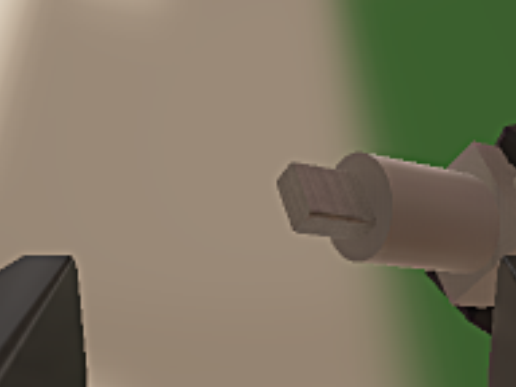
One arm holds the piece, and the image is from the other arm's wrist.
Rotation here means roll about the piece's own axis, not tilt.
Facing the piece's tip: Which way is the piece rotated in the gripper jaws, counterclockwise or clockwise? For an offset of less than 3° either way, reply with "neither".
Clockwise

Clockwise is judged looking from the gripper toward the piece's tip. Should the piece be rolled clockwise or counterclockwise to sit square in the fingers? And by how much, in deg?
Clockwise, 19.3°
